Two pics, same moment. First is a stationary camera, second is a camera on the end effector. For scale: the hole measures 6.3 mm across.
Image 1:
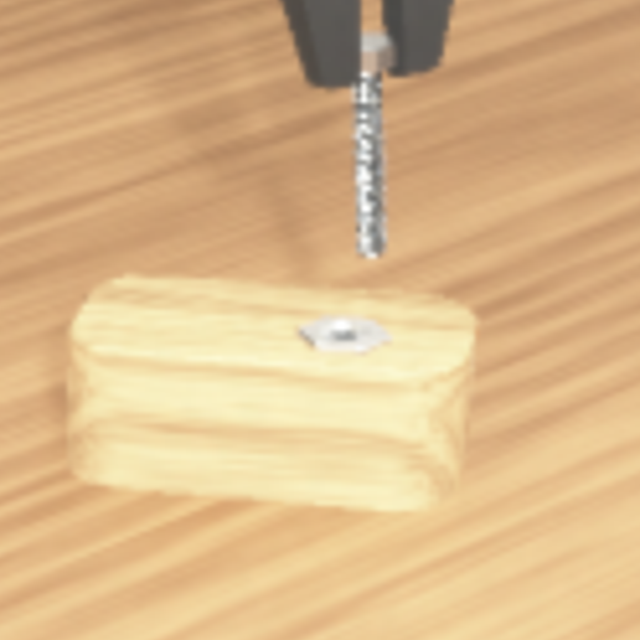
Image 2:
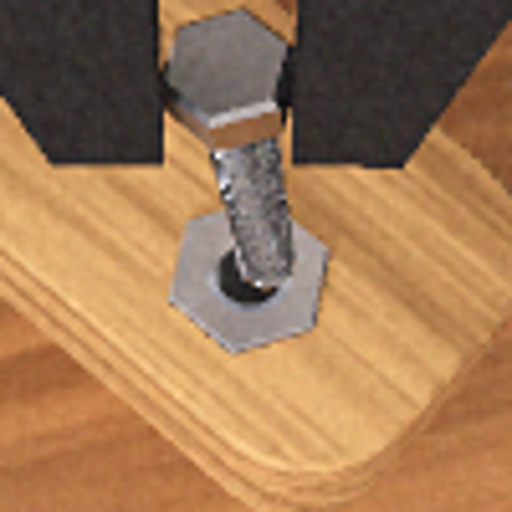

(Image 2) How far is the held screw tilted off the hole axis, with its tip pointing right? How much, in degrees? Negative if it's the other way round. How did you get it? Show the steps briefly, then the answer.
Tip at (267, 262)
30 mm back along its center line: (235, 106)
If it were straight, that would be at (280, 109)
The difference has a component of 44.9 px left
At about 15.31 px/mm, that's 44.9 / 15.31 = 2.9 mm
Its back end leans asin(2.9 / 30) = 6° that way, so its tip points right
Answer: 6
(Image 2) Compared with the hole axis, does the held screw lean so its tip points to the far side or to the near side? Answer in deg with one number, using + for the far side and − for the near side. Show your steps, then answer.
If it were straight, the held screw would be seen about 20° from end-on
It's seen about 21° from end-on
Its back end leans 21 - 20 = 1° to the far side, so its tip points to the near side
Answer: -1
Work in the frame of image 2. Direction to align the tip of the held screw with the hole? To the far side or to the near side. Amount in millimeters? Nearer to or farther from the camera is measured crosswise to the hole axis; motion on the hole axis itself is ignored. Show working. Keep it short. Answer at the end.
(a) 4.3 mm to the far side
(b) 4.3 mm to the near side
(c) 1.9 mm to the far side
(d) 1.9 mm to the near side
Image 2: tip at (267, 262), hole at (249, 271)
Image 1: tip at (371, 253), hole at (344, 331)
Let g be the gap along the axis, d the offset away from image 2's camera, and s the offset to the right in image 2
s ≈ 1.6 mm
In image 2 it looks 0.8 mm out along the axis: 0.33 g + 0.94 d - 0.02 s = 0.8
In image 1 it looks 12.9 mm out along the axis: 0.94 g + 0.3 d + 0.18 s = 12.9
Solving: g = 14.8 mm, d = -4.3 mm
Answer: a
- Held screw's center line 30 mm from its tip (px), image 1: (366, 78)
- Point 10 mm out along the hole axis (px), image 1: (348, 274)
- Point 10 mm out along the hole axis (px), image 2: (251, 233)
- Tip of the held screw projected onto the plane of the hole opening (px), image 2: (263, 316)
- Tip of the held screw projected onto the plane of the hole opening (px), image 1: (366, 338)
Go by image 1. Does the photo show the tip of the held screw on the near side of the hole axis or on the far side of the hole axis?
Near side
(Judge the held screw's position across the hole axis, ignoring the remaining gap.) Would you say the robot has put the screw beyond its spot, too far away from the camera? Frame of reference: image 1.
No
